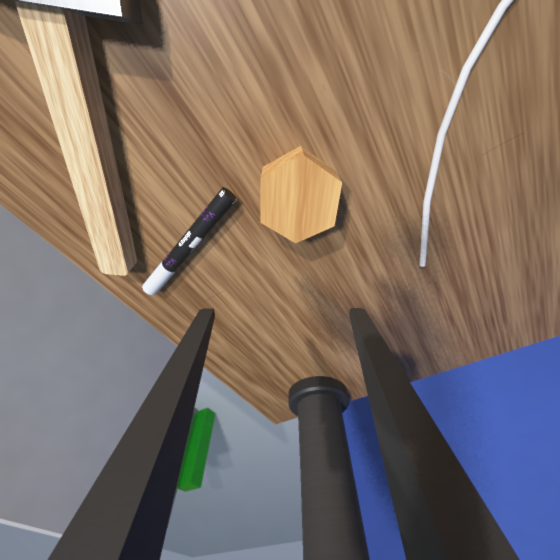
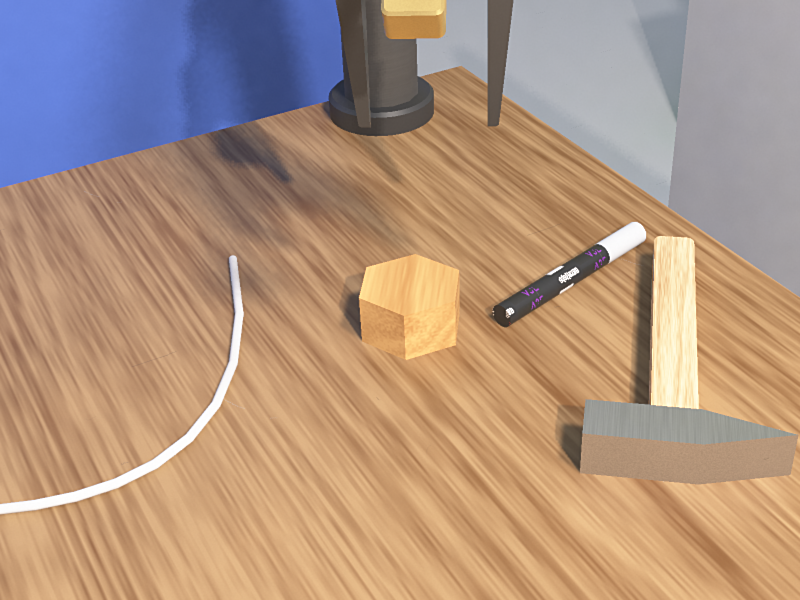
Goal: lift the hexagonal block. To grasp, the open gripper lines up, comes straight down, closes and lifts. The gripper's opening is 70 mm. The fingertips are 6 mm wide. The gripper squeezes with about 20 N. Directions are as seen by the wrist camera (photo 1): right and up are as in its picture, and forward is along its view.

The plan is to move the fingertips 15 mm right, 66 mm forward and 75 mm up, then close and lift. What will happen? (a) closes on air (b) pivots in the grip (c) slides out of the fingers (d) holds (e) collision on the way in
a

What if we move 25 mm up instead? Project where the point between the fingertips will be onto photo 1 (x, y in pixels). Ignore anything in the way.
(282, 262)

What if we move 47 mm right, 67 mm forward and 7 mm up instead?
(343, 292)
